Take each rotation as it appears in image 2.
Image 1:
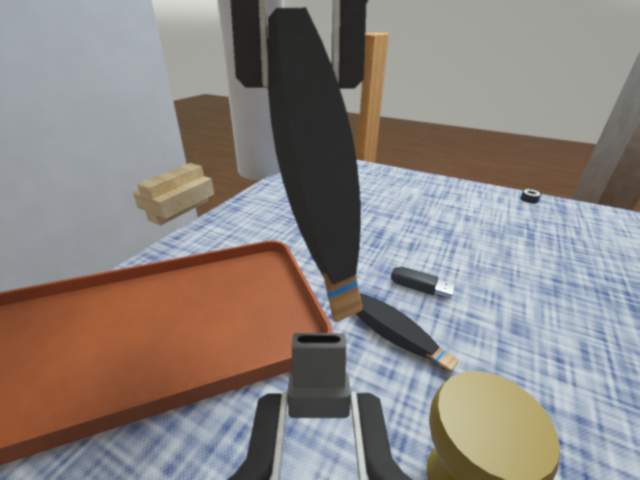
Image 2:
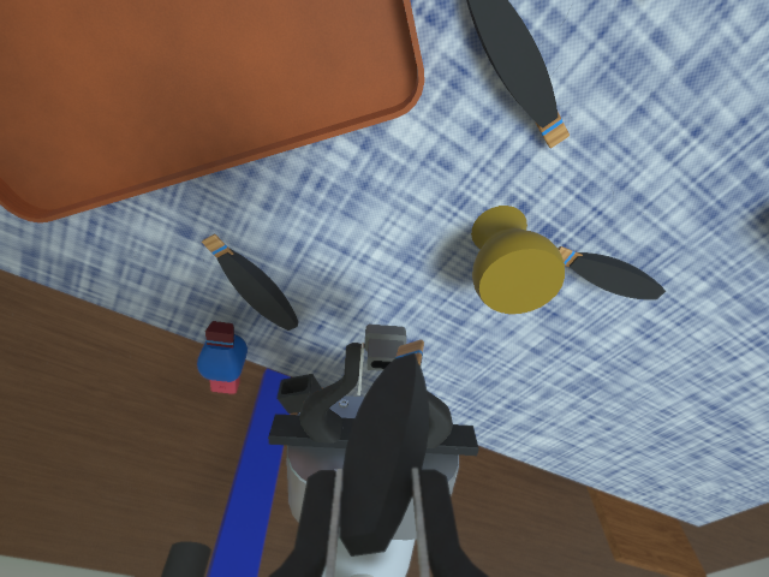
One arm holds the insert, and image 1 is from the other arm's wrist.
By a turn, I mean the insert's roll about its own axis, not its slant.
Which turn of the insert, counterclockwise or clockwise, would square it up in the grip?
clockwise
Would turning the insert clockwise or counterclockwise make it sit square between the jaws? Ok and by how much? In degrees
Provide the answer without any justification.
24.7° clockwise
